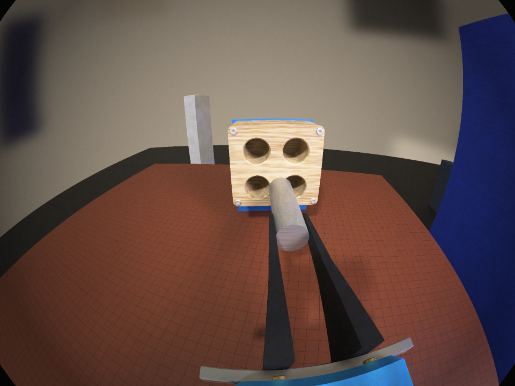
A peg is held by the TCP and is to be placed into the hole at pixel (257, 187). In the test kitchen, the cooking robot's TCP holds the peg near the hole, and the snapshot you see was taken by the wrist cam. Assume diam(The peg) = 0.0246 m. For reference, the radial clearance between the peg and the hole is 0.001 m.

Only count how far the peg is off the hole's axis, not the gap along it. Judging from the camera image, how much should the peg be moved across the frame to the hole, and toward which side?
24.6 mm toward the left
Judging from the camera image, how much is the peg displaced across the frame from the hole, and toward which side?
24.6 mm toward the right
